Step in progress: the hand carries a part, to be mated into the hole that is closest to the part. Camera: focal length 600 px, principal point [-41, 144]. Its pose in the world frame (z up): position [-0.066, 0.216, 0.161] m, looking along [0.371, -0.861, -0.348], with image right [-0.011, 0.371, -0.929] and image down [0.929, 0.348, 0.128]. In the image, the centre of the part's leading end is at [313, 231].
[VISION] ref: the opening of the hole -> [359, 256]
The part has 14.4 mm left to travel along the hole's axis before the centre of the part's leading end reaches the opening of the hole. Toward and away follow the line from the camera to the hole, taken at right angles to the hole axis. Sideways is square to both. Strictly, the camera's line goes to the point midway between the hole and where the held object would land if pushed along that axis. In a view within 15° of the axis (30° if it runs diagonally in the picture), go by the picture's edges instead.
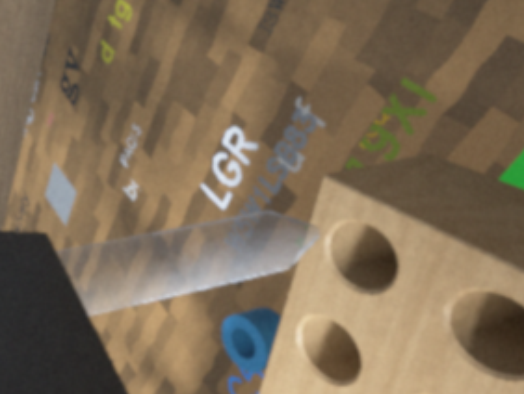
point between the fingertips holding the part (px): [14, 288]
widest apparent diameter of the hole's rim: 76 px
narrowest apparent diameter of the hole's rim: 58 px
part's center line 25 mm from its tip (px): [235, 248]
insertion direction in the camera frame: [0.93, -0.13, 0.35]
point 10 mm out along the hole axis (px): [332, 264]
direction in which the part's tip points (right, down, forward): [0.94, -0.12, 0.31]
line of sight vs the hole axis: 39°
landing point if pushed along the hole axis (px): [352, 222]

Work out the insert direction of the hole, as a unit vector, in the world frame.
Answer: [0.00, 0.00, -1.00]

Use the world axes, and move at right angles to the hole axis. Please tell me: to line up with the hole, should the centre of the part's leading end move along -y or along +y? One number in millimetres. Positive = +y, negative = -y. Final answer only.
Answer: 4.1

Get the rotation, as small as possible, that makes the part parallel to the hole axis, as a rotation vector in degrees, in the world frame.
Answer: [-2, 0, 0]

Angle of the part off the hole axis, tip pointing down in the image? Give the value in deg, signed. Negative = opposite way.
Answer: 1

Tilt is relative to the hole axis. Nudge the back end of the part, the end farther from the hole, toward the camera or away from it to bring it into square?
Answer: Toward the camera

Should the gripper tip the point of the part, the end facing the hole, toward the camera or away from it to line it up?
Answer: Away from it
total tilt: 2°
